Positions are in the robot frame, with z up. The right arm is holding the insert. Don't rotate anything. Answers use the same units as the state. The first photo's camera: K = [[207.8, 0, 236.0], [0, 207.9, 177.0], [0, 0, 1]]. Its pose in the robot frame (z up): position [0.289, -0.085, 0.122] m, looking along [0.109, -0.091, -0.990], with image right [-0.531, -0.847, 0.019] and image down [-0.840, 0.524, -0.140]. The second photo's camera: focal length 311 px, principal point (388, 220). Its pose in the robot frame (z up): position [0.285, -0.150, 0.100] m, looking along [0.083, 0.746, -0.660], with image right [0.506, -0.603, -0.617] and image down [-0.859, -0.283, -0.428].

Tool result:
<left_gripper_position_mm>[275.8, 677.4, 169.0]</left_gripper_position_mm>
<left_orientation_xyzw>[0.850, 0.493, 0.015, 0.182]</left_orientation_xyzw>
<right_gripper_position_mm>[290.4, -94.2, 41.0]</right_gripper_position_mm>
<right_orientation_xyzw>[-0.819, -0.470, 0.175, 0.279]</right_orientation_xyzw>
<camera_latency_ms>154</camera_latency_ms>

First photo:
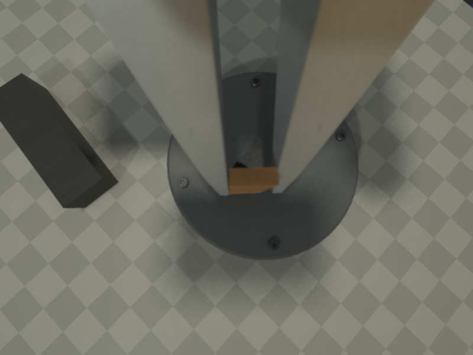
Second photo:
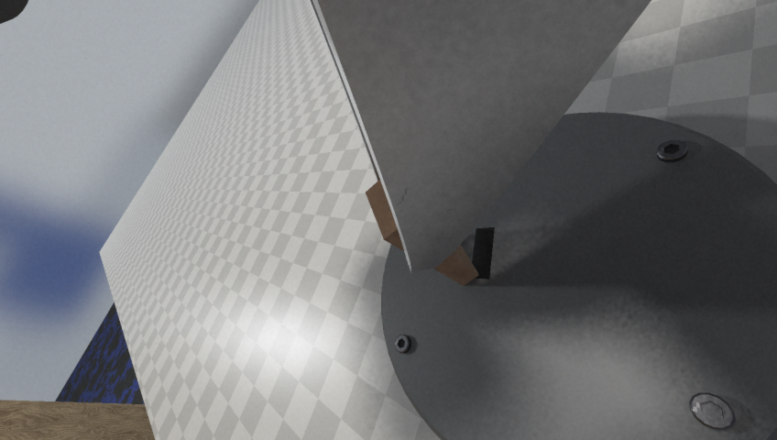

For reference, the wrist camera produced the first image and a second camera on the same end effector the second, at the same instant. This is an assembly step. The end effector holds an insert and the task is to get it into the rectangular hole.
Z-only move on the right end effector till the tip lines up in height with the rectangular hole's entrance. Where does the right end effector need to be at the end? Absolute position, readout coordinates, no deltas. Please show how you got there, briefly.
Now at [290.4, -94.2, 41.0]
Move by [0.0, 0.0, -0.5]
x: 290.4 + 0.0 = 290.4
y: -94.2 + 0.0 = -94.2
z: 41.0 - 0.5 = 40.5
Answer: [290.4, -94.2, 40.5]

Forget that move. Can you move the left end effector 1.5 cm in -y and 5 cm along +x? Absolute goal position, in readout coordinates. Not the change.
[325.8, 662.4, 169.0]
